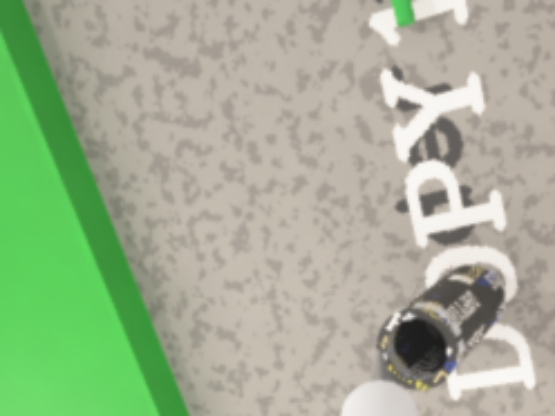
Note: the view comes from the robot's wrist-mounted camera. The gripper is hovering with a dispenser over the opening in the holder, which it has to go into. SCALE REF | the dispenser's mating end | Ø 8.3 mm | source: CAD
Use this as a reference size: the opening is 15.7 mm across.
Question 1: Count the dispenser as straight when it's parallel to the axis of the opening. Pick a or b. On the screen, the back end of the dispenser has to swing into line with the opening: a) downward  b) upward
a
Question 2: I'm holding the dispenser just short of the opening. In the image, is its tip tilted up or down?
Down
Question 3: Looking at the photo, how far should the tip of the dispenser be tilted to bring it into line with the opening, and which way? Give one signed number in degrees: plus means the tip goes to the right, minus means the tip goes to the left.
18.2°
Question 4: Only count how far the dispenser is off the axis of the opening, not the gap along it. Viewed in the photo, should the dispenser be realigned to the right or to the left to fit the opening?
Right
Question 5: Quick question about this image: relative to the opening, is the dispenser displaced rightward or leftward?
It's displaced leftward.
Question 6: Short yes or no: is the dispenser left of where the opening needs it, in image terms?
Yes
